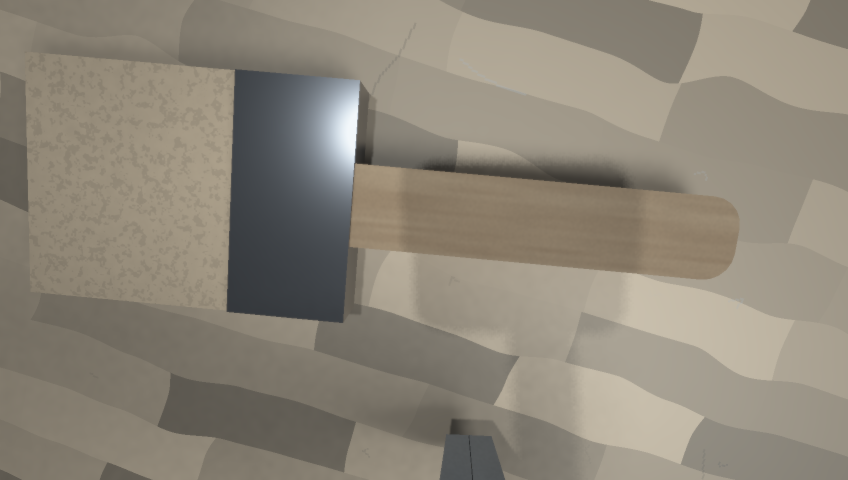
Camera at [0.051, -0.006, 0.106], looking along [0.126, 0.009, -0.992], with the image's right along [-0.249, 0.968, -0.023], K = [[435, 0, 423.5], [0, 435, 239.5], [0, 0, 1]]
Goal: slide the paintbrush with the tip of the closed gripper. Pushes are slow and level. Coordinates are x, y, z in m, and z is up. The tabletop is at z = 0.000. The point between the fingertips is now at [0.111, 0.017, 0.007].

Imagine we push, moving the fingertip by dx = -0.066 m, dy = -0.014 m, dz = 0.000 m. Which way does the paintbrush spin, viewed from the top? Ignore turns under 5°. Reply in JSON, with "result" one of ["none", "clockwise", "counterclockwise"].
{"result": "counterclockwise"}

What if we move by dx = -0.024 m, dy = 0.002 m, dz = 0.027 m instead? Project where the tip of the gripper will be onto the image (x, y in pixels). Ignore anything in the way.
[524, 424]
